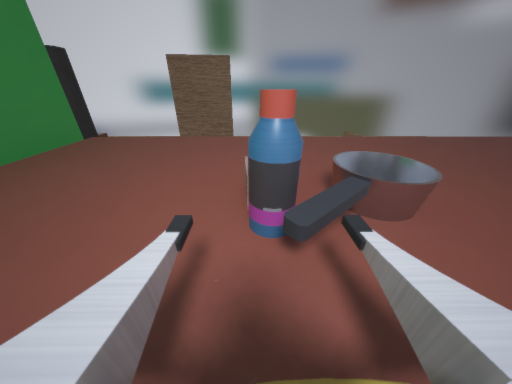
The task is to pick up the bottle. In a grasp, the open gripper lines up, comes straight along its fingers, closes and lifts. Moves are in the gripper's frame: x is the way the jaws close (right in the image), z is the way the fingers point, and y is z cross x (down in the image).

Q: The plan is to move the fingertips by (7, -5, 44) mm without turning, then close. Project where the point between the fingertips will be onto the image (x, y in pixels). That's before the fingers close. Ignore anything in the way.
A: (272, 181)

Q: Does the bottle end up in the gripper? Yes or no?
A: No
